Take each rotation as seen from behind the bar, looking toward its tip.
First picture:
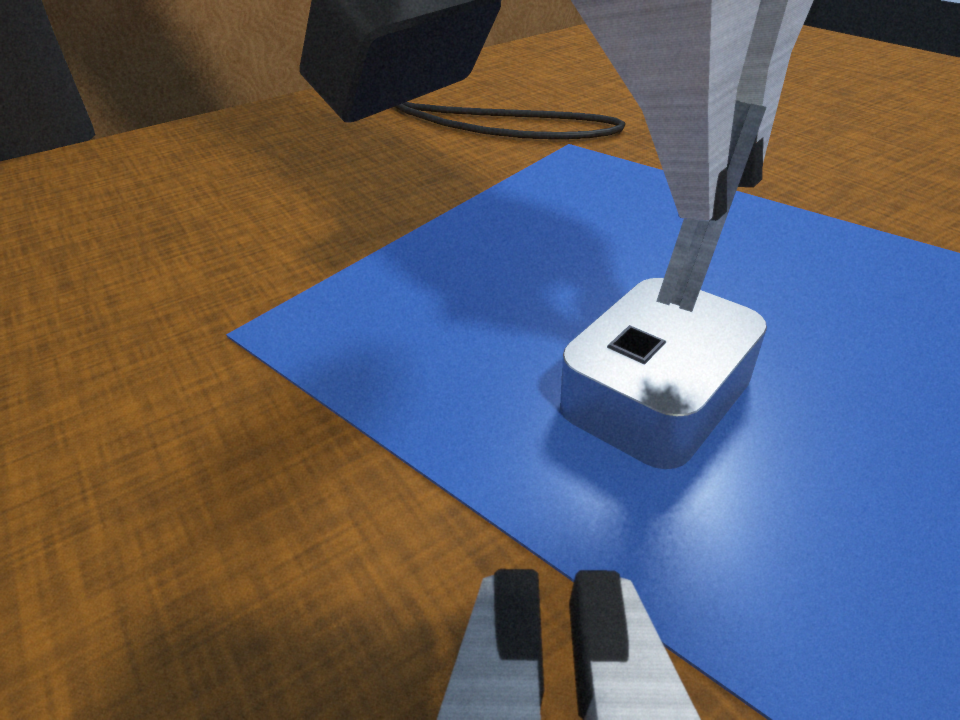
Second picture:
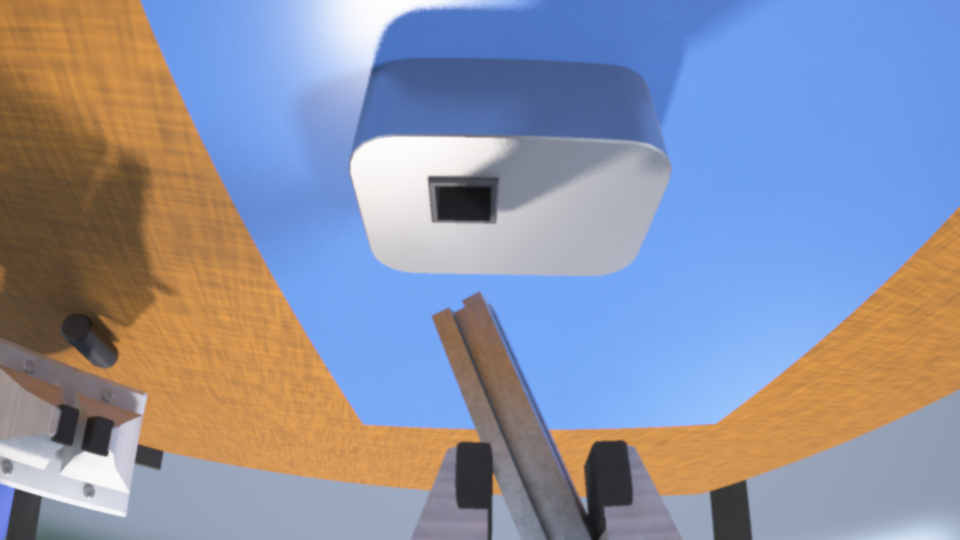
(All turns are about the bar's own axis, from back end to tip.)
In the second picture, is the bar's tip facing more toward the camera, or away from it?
Away

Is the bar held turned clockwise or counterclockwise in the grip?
Counterclockwise
